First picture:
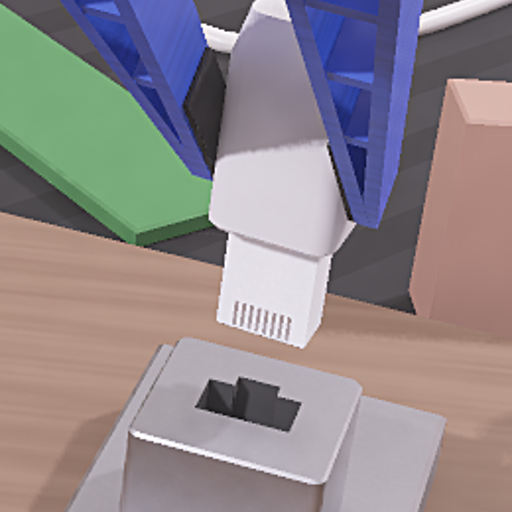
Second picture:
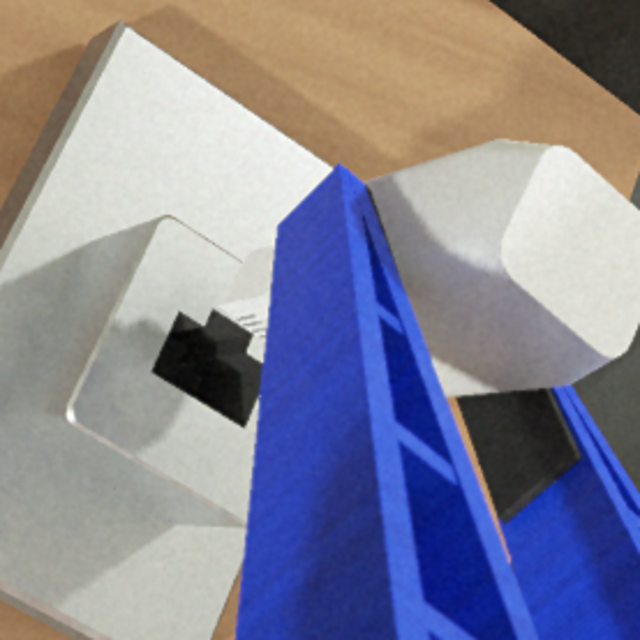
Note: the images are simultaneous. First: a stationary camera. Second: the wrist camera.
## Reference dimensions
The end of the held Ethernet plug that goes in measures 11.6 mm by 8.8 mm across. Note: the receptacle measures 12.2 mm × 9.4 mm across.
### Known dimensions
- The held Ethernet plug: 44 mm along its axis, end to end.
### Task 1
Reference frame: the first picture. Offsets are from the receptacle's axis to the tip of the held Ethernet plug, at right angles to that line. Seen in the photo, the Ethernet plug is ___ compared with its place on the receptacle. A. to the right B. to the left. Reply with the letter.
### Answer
A
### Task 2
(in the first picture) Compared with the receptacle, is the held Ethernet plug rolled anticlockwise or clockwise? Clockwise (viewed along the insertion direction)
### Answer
clockwise
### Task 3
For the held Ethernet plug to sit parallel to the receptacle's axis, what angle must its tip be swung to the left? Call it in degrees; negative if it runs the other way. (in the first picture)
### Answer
0
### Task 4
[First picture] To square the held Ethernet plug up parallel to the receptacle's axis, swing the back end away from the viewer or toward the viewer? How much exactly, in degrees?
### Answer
0°
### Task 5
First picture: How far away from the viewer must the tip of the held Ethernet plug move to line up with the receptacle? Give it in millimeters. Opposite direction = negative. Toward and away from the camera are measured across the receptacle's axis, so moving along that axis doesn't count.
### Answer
-5.6
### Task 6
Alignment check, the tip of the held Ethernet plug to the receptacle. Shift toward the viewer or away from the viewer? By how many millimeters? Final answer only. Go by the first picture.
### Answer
toward, 5.6 mm
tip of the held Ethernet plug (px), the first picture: (268, 324)
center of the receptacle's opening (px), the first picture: (248, 405)
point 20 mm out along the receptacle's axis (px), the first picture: (269, 267)
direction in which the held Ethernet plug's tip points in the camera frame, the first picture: [-0.10, 0.90, 0.41]
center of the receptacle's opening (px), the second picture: (211, 370)
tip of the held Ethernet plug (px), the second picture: (276, 313)
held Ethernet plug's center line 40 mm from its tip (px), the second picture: (550, 257)
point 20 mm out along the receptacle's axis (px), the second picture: (318, 354)
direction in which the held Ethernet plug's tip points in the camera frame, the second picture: [-0.45, 0.20, 0.87]
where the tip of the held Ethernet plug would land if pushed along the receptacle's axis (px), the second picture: (232, 321)
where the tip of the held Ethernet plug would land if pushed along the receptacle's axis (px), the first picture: (259, 382)
